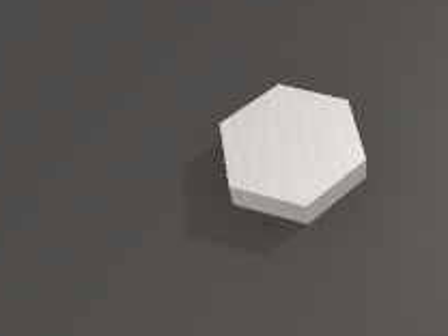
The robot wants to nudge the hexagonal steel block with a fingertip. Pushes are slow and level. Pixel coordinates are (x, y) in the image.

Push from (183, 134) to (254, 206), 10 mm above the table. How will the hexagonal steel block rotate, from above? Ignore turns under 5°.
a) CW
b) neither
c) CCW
c
